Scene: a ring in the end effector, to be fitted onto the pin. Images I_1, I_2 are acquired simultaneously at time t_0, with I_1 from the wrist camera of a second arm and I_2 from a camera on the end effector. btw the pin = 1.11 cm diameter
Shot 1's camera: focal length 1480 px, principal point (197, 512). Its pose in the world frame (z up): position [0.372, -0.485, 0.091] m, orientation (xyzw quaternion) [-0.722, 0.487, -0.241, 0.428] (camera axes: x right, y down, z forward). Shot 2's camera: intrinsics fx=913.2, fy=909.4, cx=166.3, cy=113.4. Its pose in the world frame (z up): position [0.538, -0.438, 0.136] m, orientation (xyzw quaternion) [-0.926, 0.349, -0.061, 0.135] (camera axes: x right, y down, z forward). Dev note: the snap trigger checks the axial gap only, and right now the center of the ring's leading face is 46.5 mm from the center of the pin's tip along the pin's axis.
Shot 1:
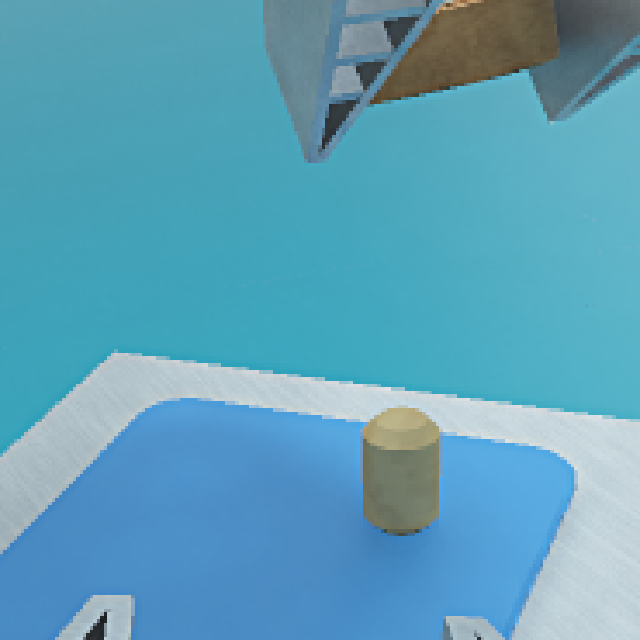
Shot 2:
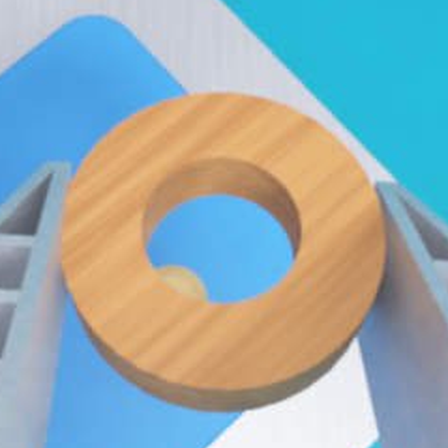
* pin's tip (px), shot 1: (401, 418)
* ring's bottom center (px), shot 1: (430, 83)
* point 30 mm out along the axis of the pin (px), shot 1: (401, 214)
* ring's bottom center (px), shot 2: (219, 261)
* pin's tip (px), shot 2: (172, 299)
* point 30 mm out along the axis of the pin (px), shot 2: (178, 276)
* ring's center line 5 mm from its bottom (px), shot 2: (220, 242)
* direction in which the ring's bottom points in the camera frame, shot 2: [0.03, 0.53, 0.85]
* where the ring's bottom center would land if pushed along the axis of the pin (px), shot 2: (197, 302)
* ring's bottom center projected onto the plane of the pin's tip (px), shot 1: (426, 413)
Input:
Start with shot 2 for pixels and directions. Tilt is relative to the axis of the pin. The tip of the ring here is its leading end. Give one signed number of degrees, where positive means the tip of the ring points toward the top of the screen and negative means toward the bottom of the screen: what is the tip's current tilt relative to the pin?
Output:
-15
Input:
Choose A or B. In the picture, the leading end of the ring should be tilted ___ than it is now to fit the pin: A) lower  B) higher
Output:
B
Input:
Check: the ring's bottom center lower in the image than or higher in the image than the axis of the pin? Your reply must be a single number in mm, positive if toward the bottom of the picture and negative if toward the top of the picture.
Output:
0.4
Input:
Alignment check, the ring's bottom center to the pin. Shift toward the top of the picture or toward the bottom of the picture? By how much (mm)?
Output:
0.4 mm up
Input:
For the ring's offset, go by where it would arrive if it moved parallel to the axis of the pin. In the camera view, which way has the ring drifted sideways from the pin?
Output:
To the right
